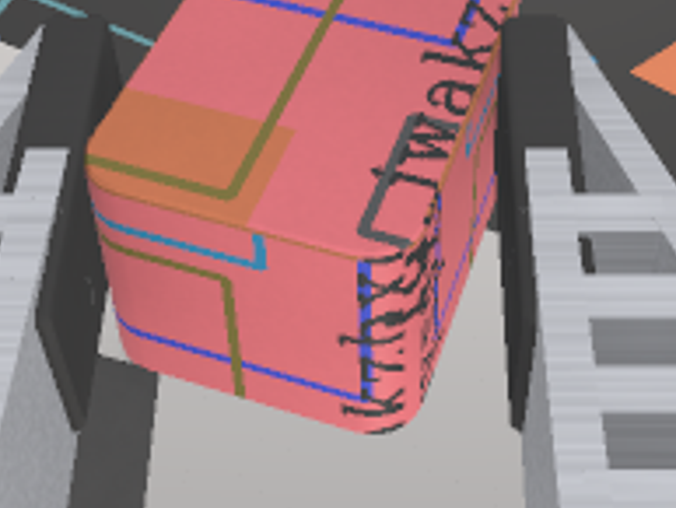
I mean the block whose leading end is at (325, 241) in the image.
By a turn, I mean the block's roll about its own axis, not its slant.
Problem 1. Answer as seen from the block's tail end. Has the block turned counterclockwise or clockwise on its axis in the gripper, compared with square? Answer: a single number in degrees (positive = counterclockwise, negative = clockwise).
-18
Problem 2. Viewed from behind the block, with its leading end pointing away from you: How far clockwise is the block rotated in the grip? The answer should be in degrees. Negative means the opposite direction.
18
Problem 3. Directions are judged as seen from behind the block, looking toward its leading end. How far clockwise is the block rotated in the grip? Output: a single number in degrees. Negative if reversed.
18
